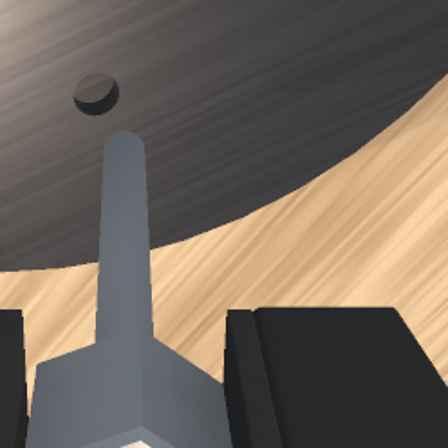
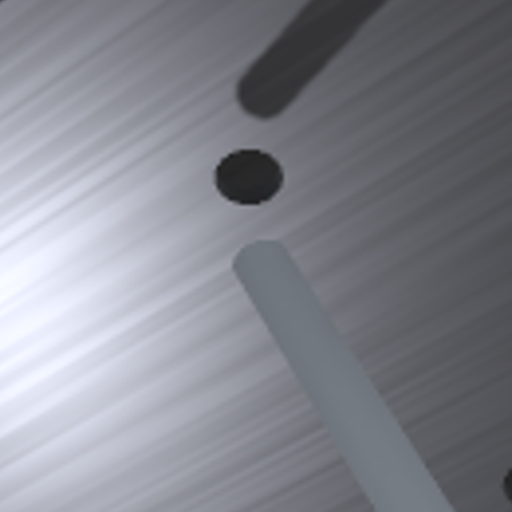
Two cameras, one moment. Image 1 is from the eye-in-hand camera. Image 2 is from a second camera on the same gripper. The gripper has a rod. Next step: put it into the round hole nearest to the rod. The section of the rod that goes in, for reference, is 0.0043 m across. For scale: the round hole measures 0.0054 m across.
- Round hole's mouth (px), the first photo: x=96, y=94
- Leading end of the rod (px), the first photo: x=124, y=150
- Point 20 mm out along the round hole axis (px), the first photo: x=138, y=190
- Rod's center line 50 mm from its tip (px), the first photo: x=124, y=408
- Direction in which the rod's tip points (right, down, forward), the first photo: [0.00, -0.51, 0.86]
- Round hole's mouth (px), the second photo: x=248, y=177
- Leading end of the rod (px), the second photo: x=260, y=260
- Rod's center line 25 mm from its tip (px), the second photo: x=398, y=486
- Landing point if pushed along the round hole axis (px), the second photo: x=247, y=183
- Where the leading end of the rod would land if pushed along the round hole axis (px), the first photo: x=98, y=90
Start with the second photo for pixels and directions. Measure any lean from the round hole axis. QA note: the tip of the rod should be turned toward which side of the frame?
Right
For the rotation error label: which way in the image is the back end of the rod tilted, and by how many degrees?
Right, 15°
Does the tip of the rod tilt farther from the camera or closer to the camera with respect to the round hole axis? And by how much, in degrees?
Closer, 11 degrees
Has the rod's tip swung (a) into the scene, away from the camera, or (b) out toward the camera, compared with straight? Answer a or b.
b
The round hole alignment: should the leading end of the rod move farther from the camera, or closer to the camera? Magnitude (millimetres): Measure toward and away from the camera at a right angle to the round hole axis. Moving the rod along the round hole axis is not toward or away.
Closer, 1 mm
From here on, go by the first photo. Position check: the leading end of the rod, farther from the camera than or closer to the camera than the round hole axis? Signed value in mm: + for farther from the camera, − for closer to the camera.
0
